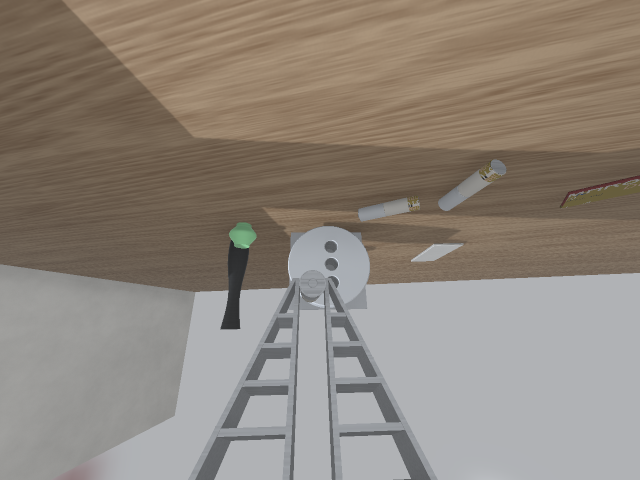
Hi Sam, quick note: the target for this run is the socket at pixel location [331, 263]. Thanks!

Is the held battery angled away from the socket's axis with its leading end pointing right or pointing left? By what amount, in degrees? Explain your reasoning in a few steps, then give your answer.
Leading end at (310, 292)
30 mm back along its center line: (311, 287)
If it were straight, that would be at (309, 285)
The difference has a component of 2.1 px right
At about 2.25 px/mm, that's 2.1 / 2.25 = 0.9 mm
Its back end leans asin(0.9 / 30) = 2° that way, so its leading end points left
Final answer: Left, 2°
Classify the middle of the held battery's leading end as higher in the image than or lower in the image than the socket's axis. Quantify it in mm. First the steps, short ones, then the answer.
Leading end at (310, 292), socket at (331, 263)
Gap along the axis ≈ 53.2 mm
Pushed straight in, it lands at (310, 299)
Its miss has a component of 36.0 px down in the image
Scale that way ≈ 1.22 px/mm
Offset = 36.0 / 1.22 = 29.5 mm
Final answer: Lower, 29.5 mm
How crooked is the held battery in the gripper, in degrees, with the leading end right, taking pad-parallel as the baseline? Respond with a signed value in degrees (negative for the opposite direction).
-2
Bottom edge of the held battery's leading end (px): (310, 302)
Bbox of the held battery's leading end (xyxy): [301, 284, 318, 301]
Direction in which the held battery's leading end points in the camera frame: [-0.06, 0.31, 0.95]
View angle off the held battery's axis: 5°
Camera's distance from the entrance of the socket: 18.8 cm
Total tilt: 2°
